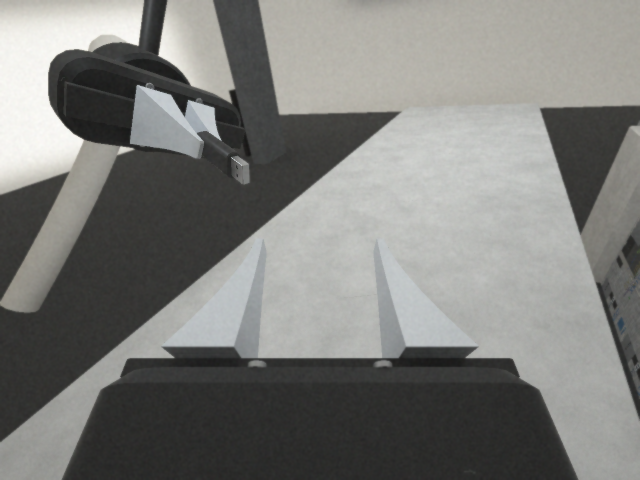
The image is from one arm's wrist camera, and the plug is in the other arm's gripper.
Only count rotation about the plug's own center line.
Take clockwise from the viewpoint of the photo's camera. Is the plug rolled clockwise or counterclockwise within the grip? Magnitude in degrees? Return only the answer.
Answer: 20° counterclockwise

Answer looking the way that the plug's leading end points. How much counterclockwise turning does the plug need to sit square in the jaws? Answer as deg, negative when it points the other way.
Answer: 20
